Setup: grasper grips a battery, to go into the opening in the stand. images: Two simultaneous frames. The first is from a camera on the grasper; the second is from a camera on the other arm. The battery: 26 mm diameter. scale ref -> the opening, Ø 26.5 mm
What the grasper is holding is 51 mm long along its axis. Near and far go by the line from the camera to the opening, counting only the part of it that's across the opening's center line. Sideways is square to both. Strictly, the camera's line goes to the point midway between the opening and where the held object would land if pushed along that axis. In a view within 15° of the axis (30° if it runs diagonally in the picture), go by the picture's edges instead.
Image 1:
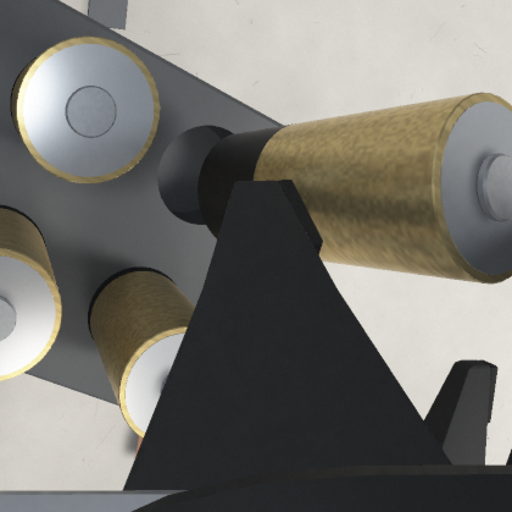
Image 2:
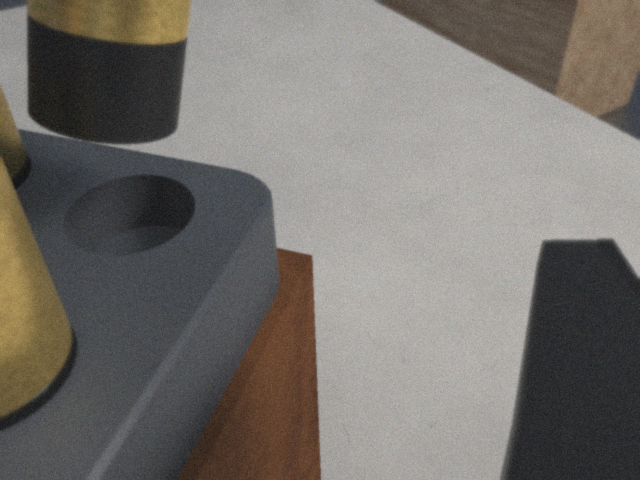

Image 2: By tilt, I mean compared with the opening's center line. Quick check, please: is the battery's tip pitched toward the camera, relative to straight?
Yes

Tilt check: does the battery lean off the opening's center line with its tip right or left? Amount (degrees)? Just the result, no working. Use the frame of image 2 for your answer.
16.7 degrees left

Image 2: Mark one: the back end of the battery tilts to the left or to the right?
right

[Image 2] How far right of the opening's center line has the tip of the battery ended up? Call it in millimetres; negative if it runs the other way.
0

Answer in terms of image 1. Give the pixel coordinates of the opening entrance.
(205, 175)

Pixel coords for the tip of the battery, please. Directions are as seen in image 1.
(244, 191)

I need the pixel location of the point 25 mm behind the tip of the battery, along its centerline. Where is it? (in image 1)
(339, 190)

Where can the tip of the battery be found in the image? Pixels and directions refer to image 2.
(105, 118)

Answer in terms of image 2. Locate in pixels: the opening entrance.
(130, 212)

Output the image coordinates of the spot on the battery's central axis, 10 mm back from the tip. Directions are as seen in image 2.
(108, 64)

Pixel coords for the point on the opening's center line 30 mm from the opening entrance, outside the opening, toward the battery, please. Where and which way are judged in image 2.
(93, 78)

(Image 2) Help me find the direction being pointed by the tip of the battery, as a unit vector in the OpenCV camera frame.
[-0.20, 0.87, 0.46]

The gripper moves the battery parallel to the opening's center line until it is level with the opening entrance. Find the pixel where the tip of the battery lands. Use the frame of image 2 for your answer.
(131, 211)

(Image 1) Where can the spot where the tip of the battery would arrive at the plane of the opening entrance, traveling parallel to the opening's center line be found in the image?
(206, 175)
